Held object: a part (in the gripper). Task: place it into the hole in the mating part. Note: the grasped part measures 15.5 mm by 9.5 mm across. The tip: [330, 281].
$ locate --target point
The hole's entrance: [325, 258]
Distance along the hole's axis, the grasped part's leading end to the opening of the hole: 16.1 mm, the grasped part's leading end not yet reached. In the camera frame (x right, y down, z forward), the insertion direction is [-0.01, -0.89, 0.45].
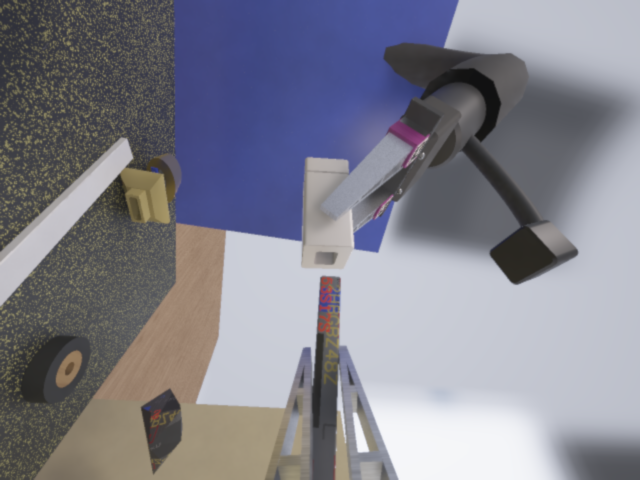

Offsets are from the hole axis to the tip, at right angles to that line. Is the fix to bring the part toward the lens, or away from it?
Away from the lens, 10.9 mm.
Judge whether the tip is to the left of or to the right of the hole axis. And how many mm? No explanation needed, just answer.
right, 2.3 mm
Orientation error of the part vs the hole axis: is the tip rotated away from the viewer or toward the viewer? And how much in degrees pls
away, 1°
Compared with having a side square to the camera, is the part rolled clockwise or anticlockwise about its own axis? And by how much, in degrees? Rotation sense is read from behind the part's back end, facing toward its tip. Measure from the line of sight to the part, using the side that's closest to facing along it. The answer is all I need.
0°
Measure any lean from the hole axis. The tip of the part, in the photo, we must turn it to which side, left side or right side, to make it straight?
left
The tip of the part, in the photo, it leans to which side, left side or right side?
right
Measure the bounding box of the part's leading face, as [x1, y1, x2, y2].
[322, 275, 339, 286]
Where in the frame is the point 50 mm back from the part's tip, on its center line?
[324, 404]
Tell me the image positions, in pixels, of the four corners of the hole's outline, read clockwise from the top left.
[316, 251], [338, 252], [334, 265], [313, 264]
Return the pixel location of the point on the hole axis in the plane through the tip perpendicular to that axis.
[326, 287]
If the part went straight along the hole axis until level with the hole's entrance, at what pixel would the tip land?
[329, 250]
